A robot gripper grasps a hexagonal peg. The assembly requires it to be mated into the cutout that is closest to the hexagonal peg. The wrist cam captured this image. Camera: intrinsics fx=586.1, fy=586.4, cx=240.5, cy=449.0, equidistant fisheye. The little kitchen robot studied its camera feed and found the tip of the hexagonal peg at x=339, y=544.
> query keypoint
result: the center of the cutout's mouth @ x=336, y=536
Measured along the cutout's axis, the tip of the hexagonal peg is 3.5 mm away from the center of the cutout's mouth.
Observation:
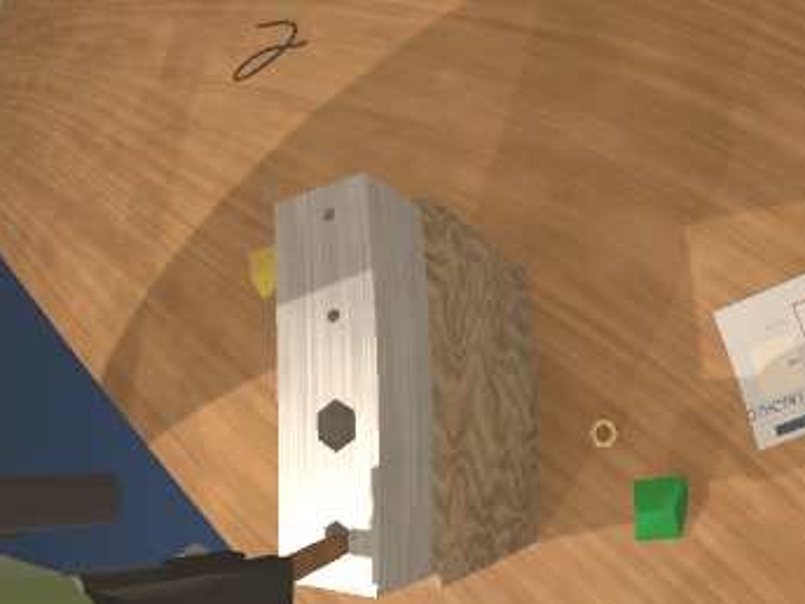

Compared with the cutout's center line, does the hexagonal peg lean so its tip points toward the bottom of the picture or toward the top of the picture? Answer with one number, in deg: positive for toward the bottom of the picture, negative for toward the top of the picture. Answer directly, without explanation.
-10

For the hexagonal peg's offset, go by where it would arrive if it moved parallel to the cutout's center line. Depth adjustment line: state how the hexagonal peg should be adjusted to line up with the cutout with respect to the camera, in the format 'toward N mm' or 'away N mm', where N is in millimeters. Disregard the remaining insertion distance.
away 3.1 mm

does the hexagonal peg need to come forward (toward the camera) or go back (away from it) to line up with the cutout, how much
back, 3.1 mm

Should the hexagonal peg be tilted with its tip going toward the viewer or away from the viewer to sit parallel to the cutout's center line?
away

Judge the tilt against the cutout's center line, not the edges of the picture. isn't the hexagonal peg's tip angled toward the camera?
yes

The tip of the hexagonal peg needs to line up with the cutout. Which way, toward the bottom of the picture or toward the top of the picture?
up

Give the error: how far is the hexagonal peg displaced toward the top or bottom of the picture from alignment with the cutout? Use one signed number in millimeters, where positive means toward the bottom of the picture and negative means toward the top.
+2.7 mm
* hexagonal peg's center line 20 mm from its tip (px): x=297, y=565
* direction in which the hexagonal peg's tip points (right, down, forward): [0.72, -0.19, 0.67]
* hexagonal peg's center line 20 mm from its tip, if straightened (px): x=298, y=553
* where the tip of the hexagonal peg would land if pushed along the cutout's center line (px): x=345, y=543
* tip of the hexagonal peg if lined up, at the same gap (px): x=329, y=538
